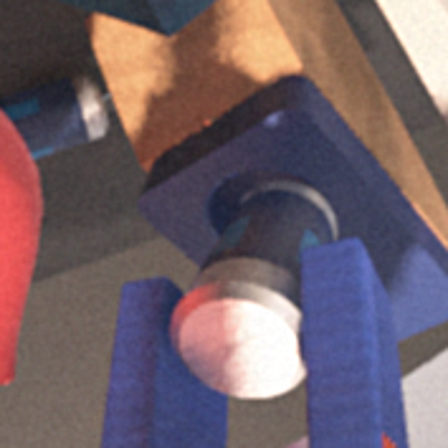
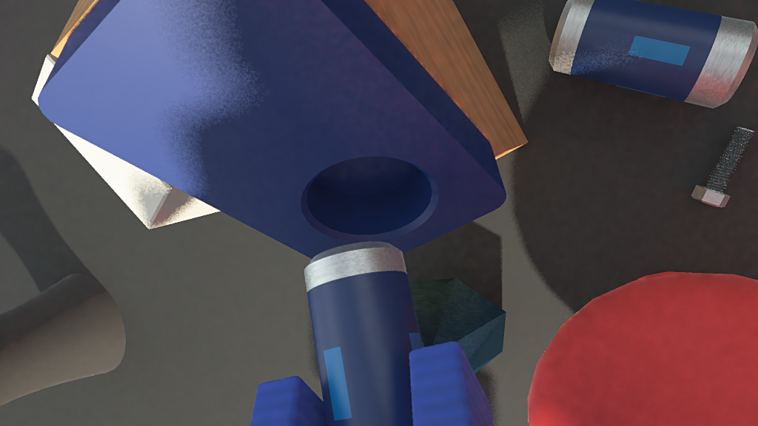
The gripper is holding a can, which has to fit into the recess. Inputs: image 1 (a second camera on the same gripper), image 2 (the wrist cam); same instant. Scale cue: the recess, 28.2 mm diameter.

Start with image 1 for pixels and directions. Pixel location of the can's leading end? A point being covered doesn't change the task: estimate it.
(285, 225)
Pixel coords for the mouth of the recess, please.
(266, 220)
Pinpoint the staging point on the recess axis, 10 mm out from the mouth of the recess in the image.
(263, 250)
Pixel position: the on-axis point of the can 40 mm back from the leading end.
(247, 327)
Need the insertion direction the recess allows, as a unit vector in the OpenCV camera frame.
[0.08, -0.49, 0.87]
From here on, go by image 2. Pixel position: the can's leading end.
(352, 254)
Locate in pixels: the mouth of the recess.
(370, 204)
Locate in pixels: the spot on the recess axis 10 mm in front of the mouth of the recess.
(373, 241)
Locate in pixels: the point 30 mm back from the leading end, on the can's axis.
(377, 394)
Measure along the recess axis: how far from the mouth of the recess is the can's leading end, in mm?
8.7 mm
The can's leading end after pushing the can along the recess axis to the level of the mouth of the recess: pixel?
(350, 223)
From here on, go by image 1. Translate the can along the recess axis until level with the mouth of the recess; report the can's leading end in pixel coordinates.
(287, 199)
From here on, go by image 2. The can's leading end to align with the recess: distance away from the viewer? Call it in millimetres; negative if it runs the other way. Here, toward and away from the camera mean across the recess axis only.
-6.7
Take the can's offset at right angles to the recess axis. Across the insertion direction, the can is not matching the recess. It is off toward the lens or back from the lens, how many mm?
Back from the lens, 6.7 mm.
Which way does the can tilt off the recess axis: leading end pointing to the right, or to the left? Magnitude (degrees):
left, 6.4°
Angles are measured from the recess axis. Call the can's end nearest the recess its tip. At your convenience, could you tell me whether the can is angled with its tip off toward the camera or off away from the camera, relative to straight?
Toward
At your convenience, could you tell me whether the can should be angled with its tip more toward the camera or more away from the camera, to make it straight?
Away
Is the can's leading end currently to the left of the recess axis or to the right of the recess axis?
left
